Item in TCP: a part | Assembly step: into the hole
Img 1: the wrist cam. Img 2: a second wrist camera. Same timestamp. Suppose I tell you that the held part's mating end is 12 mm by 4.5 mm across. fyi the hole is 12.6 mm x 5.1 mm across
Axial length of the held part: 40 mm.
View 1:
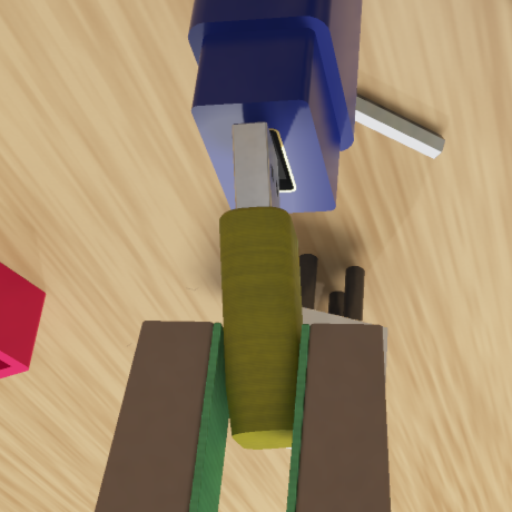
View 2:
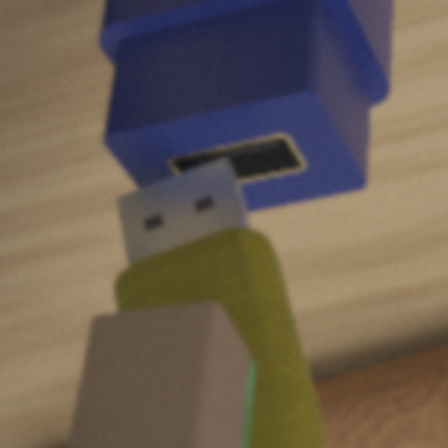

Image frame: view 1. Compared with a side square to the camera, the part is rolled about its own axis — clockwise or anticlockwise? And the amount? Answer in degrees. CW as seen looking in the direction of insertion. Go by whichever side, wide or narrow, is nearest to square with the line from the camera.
anticlockwise, 7 degrees

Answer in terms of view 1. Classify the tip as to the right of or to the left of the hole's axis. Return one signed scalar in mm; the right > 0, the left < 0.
-1.9

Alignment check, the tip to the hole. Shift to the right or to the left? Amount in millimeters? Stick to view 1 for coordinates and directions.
right, 1.9 mm

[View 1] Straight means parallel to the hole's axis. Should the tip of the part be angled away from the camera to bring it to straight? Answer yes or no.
yes

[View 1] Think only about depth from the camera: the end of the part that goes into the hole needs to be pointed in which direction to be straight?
Away from the camera

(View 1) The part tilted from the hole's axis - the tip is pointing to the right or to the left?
left

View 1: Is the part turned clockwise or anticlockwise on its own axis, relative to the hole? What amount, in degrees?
clockwise, 6 degrees

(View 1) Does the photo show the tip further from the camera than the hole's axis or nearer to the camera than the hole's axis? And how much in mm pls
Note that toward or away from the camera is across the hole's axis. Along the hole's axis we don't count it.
nearer, 6.0 mm

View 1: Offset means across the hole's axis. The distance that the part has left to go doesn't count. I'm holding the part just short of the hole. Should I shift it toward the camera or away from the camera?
I should shift it away from the camera.
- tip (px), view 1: [255, 142]
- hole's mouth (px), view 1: [267, 161]
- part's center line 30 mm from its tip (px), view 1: [266, 363]
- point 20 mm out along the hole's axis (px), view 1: [254, 282]
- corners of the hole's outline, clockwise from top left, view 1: [238, 131], [276, 129], [295, 189], [259, 191]
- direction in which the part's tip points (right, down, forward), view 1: [-0.08, -0.97, 0.22]
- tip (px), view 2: [178, 191]
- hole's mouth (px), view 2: [237, 163]
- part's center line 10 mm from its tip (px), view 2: [193, 258]
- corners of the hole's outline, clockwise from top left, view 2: [169, 160], [284, 135], [304, 167], [192, 190]
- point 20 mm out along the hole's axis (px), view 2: [220, 329]
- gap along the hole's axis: 2.0 mm
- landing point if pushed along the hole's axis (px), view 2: [180, 175]
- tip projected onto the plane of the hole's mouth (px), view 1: [256, 130]
